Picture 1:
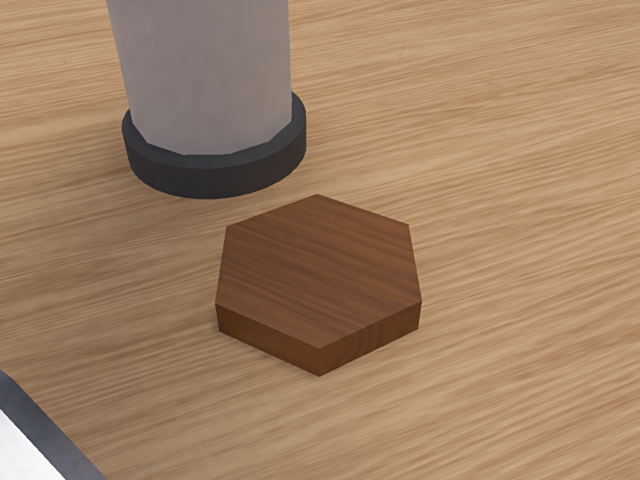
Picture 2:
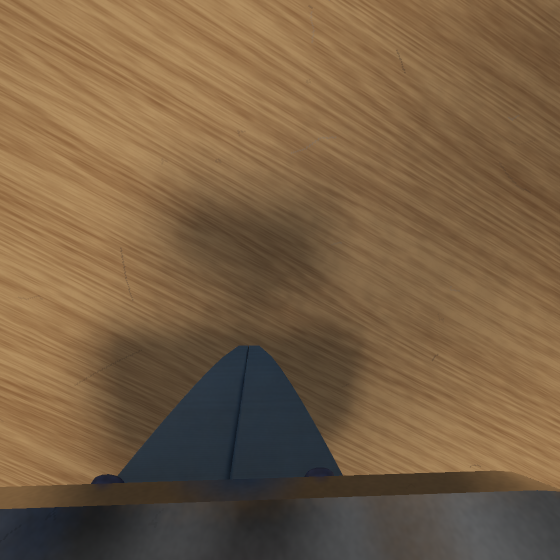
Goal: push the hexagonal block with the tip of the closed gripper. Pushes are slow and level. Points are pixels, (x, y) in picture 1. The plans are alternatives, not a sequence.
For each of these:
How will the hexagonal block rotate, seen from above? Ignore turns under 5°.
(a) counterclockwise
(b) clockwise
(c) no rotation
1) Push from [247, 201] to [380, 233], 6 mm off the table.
b
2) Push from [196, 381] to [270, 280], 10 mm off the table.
b
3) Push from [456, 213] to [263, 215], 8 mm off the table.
a
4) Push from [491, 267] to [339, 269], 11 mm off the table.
c
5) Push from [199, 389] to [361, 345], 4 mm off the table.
a
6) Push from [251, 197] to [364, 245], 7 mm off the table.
b
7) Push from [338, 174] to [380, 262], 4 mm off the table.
b
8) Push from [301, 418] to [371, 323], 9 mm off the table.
a
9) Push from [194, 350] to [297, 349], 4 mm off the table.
a
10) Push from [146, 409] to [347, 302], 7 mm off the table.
a
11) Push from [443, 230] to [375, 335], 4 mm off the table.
b
